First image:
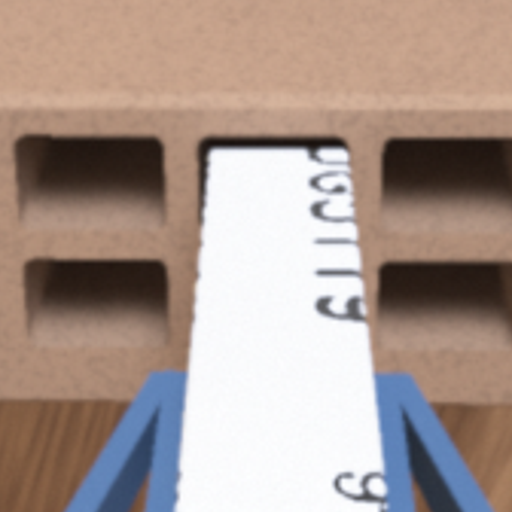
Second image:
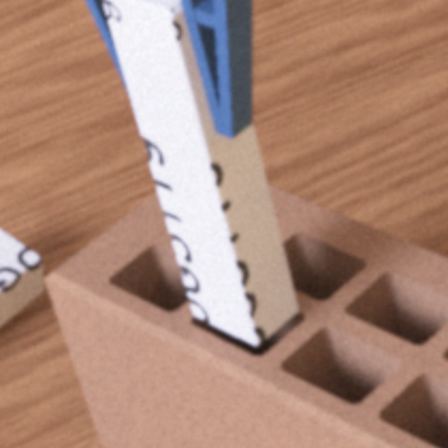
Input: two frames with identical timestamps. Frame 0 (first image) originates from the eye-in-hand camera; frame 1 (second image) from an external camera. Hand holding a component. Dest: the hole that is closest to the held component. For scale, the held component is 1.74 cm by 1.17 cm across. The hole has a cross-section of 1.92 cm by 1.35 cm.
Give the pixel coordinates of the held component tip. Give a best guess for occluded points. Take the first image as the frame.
x=278, y=189
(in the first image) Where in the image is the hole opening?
x=272, y=184
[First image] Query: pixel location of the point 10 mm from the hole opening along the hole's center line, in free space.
x=272, y=219
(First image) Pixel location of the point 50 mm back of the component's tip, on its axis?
x=280, y=414
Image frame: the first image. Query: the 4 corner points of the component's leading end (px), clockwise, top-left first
x=216, y=153, x=340, y=154, x=338, y=223, x=217, y=223
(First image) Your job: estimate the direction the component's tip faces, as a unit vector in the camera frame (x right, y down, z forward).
[0.02, -0.39, 0.92]
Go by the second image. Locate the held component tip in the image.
x=246, y=315
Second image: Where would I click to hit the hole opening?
x=247, y=319
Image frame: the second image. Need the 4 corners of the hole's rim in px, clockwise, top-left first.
x=186, y=322, x=235, y=281, x=309, y=316, x=259, y=359
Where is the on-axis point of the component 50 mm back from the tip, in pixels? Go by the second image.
x=187, y=95
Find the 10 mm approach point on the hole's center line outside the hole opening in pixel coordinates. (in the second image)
x=236, y=278
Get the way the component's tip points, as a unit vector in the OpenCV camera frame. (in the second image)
[0.22, 0.79, 0.57]
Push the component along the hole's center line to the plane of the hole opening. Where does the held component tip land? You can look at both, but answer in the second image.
x=246, y=316
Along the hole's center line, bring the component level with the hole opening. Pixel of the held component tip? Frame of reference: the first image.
x=278, y=188
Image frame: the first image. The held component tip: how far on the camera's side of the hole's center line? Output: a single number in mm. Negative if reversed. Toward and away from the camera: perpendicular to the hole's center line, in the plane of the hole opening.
-0.6
